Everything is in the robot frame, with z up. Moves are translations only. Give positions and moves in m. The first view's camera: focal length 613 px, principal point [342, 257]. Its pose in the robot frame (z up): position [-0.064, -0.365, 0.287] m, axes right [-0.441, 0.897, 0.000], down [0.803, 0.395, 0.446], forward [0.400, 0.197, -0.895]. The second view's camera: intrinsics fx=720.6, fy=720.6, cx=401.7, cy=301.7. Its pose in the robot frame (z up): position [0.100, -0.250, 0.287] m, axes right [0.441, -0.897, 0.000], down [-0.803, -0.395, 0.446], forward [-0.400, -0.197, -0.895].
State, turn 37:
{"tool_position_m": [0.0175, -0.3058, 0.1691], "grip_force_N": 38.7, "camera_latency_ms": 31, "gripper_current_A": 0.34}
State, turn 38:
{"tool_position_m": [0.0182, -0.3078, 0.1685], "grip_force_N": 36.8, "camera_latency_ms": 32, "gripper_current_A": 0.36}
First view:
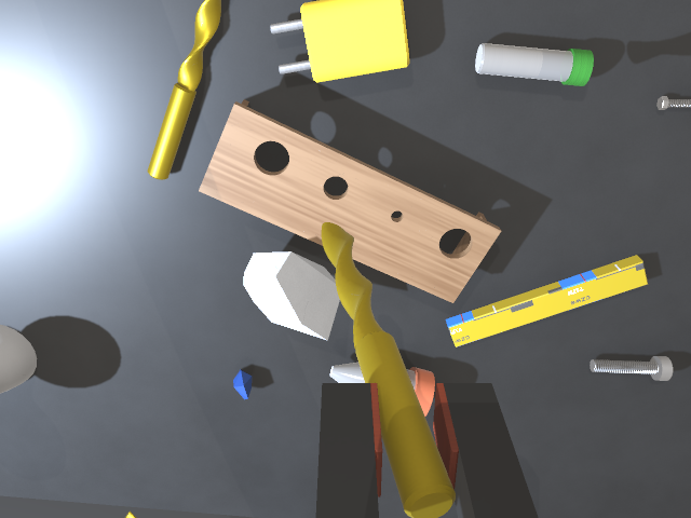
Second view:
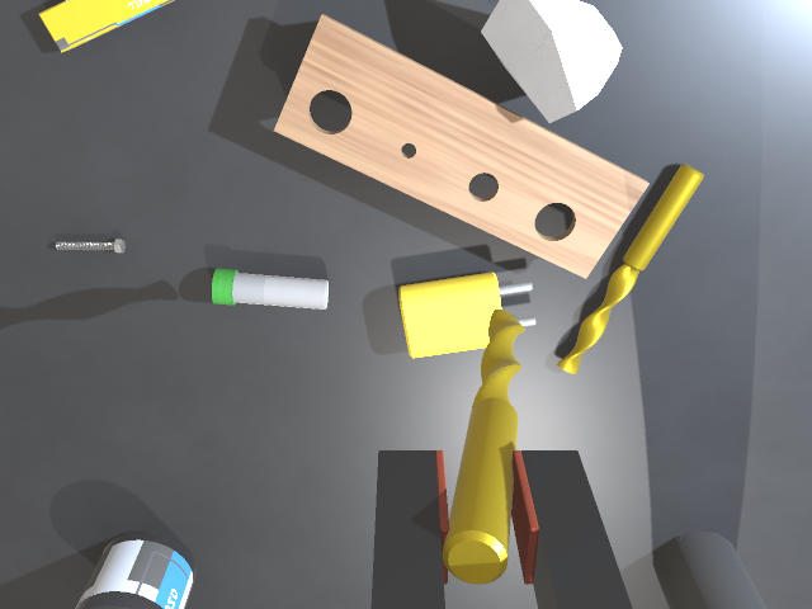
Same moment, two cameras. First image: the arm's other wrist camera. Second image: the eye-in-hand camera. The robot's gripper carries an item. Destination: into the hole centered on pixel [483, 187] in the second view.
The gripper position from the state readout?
[0.0182, -0.3078, 0.1685]

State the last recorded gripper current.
0.36 A

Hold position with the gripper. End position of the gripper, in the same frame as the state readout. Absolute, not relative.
[0.0182, -0.3078, 0.1685]

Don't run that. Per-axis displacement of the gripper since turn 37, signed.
[0.0007, -0.0020, -0.0006]
